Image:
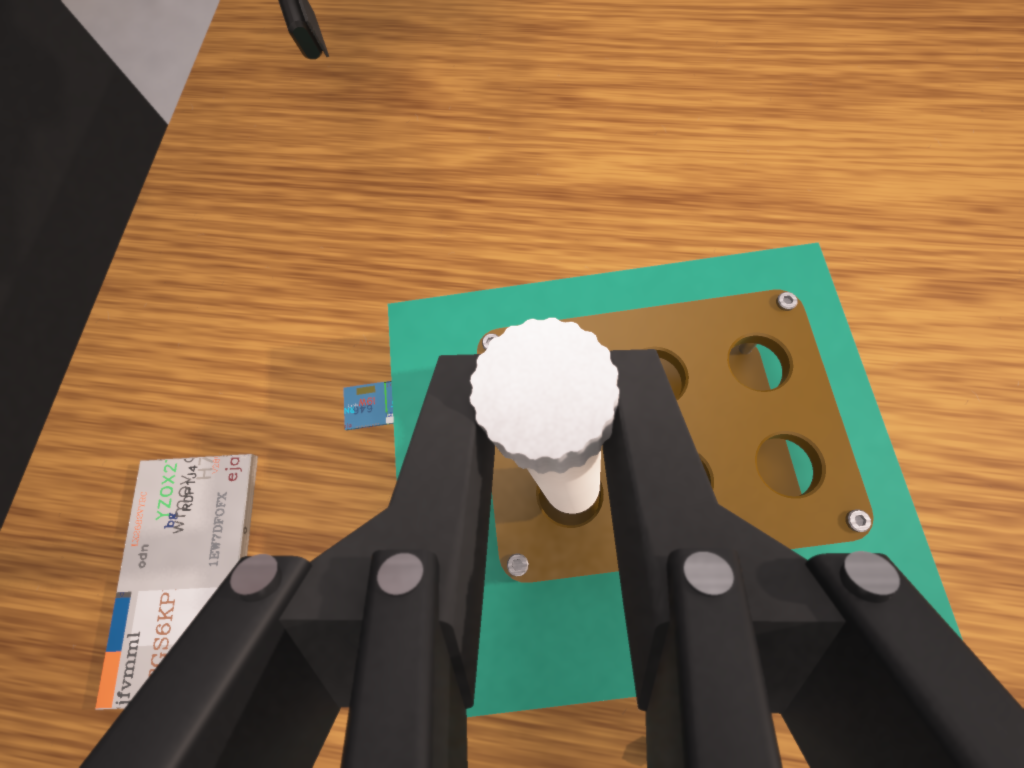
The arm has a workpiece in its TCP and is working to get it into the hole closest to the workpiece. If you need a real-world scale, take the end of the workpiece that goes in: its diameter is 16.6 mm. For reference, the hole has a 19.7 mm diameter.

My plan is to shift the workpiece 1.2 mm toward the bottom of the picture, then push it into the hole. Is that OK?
No. Tilt the workpiece's rear end 4 degrees to the right, pivoting on its tip. Then make that move, and guide it straight in.

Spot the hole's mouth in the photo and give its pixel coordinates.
[569, 493]

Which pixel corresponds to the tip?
[571, 485]

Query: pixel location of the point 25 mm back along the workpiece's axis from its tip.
[567, 471]

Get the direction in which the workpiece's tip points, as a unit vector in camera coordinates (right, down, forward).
[0.15, 0.33, 0.93]

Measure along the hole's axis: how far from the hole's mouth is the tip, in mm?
Unclear from nearly end-on: probably 4 to 22 mm. A side view would settle it.

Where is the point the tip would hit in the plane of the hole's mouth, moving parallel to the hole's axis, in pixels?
[570, 489]

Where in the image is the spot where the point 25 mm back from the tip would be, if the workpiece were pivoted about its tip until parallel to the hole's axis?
[575, 471]

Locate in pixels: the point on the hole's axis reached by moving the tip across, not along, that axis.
[570, 489]
